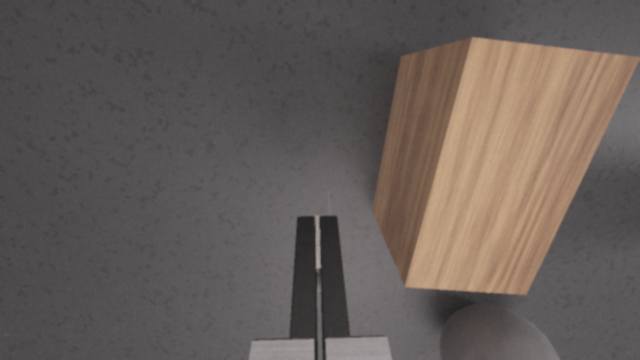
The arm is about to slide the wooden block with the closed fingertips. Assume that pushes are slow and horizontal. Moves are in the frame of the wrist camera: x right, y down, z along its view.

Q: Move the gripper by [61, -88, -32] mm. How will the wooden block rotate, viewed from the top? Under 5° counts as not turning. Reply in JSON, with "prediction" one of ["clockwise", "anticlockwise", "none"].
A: {"prediction": "clockwise"}

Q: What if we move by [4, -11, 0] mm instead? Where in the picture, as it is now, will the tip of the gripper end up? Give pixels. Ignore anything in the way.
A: [324, 205]

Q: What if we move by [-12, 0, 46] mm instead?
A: [299, 214]

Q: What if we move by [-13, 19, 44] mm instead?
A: [297, 244]

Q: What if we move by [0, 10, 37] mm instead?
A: [318, 232]
